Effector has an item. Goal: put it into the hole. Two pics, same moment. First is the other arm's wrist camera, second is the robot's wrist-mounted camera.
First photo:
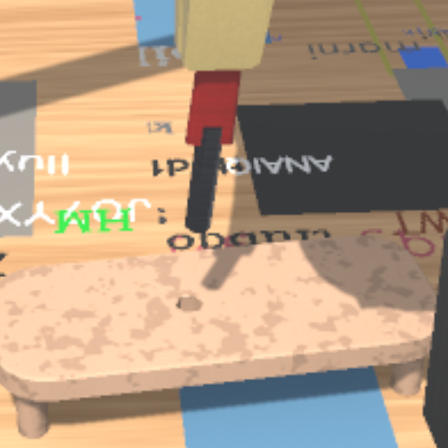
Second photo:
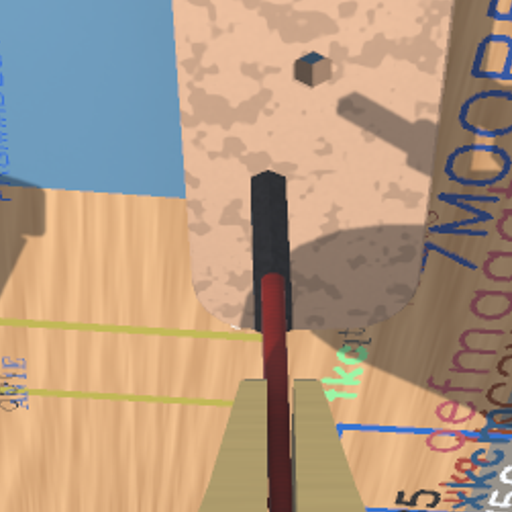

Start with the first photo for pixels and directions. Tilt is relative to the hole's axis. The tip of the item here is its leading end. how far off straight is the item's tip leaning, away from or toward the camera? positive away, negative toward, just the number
-2°

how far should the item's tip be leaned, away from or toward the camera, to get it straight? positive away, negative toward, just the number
+2°

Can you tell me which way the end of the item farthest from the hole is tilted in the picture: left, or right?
Right

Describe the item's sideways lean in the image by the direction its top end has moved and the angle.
Right, 5°

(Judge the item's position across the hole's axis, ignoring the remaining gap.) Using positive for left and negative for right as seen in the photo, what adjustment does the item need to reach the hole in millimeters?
+0.9 mm

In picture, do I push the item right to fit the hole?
No

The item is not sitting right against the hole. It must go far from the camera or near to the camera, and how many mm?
Far from the camera, by 5.1 mm.

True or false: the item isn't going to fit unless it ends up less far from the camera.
False

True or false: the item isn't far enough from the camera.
True
